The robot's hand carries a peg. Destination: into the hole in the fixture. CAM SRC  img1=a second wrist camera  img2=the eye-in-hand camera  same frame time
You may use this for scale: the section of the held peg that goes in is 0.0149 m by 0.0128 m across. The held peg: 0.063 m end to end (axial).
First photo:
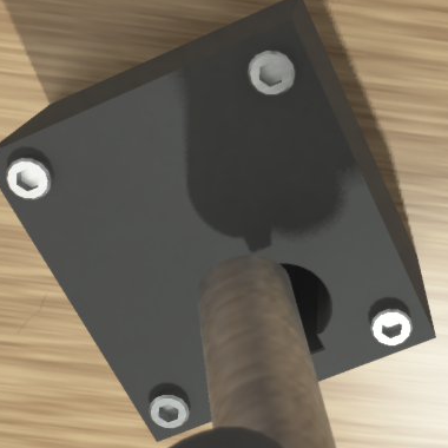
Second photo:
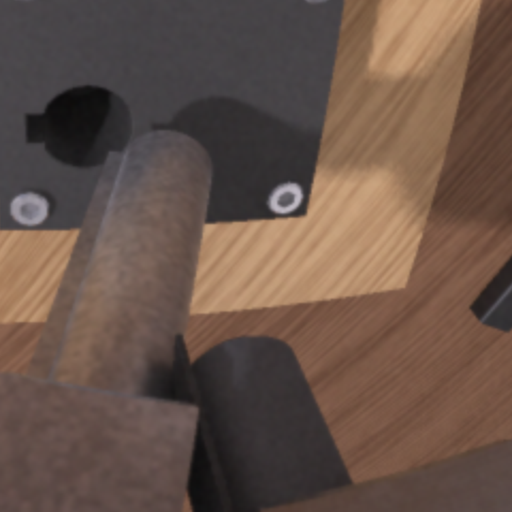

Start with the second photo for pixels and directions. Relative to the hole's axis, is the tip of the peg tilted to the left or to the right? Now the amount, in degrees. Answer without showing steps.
Right, 19°
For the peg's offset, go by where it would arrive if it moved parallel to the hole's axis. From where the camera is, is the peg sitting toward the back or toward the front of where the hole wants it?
back
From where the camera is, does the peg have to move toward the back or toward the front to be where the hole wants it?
front
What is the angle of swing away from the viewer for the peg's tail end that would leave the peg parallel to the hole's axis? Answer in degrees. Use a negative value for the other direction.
-2
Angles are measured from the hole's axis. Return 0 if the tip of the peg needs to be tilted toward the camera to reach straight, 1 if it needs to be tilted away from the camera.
1
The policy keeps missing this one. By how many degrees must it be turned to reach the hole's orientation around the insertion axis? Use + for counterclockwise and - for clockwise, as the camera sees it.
-2°
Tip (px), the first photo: (244, 291)
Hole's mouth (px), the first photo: (283, 306)
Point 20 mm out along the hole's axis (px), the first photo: (274, 385)
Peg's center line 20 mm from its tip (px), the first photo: (268, 410)
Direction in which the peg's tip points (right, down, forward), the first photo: [-0.23, -0.53, 0.82]
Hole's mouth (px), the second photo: (86, 128)
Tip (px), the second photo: (167, 167)
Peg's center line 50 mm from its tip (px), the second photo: (84, 487)
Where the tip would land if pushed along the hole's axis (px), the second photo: (153, 126)
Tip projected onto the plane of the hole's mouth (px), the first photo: (253, 250)
